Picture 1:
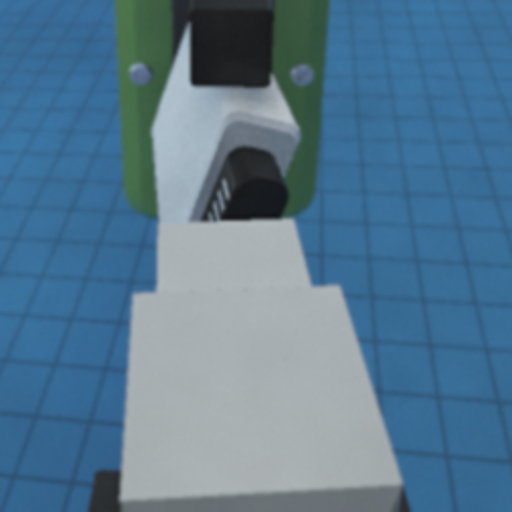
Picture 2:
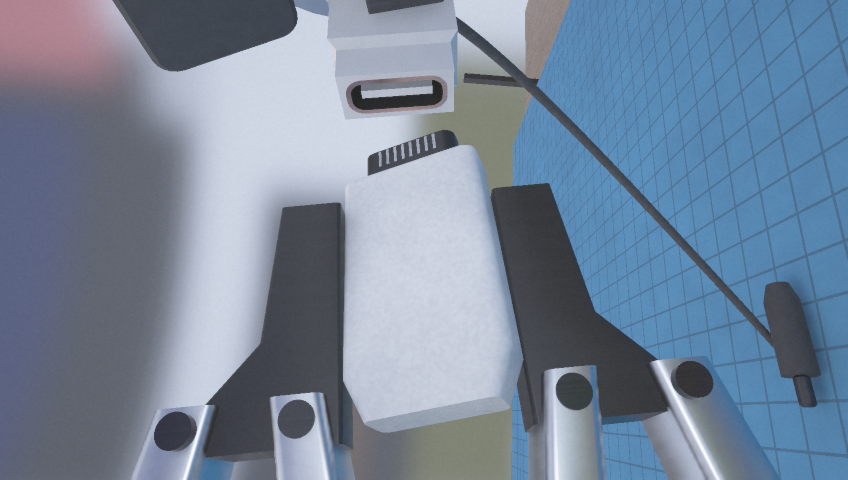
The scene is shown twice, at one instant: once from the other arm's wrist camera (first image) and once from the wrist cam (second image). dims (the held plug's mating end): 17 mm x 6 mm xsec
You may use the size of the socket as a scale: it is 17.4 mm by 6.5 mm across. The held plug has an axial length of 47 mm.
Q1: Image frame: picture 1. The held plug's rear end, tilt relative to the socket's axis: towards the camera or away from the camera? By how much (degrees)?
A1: Away, 1 deg
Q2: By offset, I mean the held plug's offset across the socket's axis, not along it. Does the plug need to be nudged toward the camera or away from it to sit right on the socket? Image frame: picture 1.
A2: Toward it
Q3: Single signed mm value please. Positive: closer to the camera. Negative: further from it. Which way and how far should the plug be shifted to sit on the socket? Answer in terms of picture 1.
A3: 2.4
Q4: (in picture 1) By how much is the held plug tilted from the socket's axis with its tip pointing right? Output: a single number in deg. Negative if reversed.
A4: 4
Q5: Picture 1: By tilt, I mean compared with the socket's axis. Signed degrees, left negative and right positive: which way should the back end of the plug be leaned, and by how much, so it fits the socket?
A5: +4°
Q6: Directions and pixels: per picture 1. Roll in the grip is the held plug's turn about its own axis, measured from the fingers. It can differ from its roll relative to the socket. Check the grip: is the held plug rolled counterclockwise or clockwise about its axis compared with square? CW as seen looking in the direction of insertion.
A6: Counterclockwise
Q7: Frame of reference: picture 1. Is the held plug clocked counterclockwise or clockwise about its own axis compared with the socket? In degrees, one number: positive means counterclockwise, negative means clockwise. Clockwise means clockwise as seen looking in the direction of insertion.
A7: 19
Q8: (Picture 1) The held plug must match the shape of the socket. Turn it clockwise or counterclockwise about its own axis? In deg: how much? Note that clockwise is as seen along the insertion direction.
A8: Clockwise, 19 deg
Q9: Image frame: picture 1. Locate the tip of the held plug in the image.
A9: (239,248)
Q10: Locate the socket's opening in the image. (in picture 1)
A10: (224,325)
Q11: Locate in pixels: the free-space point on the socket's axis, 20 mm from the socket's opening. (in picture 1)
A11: (210,186)
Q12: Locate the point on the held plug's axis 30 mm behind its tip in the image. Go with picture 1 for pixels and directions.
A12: (207,111)
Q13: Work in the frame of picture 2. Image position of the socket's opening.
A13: (397,95)
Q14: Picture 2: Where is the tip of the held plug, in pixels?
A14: (412,151)
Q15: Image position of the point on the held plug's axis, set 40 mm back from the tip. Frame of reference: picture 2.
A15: (432,364)
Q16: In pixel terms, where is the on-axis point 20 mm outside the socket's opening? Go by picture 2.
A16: (401,178)
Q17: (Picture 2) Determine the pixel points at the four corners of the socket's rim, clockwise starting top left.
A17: (348,85), (442,78), (442,104), (354,110)
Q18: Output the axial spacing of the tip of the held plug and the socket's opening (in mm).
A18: 12.2 mm
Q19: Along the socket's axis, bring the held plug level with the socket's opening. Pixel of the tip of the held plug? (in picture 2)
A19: (409,104)
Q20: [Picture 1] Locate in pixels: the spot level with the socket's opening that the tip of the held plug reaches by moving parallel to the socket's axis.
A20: (253,342)
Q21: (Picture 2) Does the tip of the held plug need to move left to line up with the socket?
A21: Yes
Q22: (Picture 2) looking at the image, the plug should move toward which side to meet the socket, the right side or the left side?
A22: the left side
